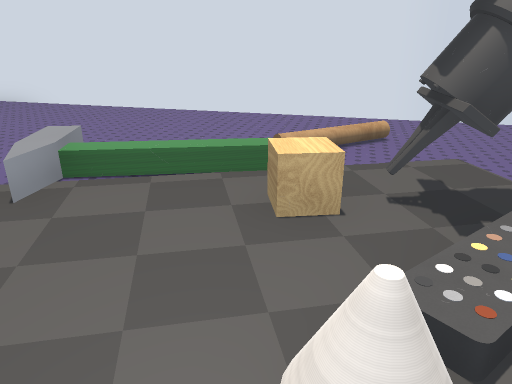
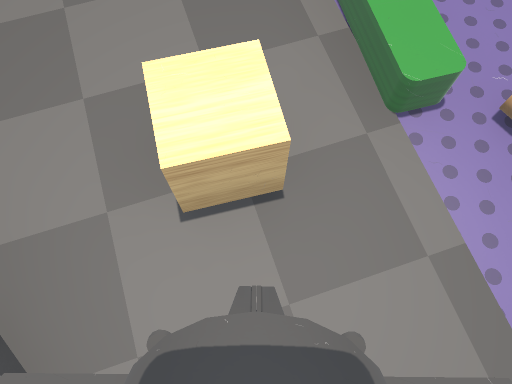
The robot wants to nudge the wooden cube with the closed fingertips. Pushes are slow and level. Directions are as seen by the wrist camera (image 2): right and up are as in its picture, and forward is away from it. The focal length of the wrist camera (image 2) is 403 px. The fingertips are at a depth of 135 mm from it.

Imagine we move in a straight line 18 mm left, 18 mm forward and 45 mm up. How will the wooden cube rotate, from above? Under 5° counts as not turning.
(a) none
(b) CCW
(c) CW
c
